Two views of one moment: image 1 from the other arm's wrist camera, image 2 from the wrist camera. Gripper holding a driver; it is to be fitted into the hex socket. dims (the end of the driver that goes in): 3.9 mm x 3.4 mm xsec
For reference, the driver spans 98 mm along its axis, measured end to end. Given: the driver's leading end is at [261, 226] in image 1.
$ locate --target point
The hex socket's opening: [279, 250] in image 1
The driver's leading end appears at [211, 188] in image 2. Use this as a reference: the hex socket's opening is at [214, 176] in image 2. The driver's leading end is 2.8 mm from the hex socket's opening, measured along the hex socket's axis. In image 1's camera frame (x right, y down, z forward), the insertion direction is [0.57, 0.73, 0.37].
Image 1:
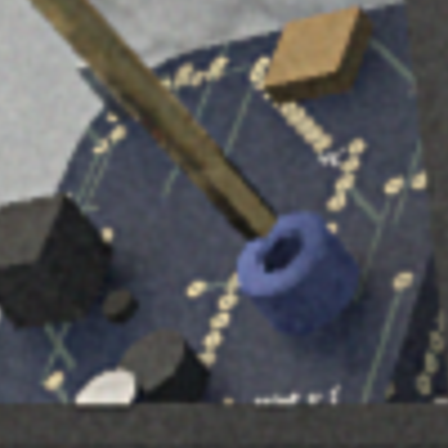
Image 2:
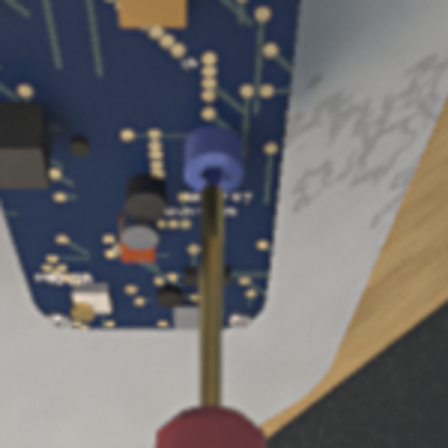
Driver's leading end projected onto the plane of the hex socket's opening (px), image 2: [211, 174]
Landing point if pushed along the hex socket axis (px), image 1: [278, 247]
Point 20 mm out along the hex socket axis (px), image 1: [158, 99]

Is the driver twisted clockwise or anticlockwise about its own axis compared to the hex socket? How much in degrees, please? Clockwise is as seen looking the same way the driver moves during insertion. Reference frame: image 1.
Unclear from this view: probably between 25° clockwise and 10° anticlockwise. I'd look again from closer, or from another side.
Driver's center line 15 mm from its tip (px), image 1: [167, 121]
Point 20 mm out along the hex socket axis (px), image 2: [214, 282]

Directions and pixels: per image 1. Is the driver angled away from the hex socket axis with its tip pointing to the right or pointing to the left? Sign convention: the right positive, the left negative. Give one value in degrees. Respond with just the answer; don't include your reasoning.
+3

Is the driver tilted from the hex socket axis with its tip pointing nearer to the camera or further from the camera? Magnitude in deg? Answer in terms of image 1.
Further, 2°
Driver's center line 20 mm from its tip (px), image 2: [211, 300]

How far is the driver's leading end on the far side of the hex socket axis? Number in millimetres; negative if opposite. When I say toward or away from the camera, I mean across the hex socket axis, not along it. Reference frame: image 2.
-0.5

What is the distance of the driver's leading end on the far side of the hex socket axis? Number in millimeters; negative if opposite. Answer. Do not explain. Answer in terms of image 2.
-0.5
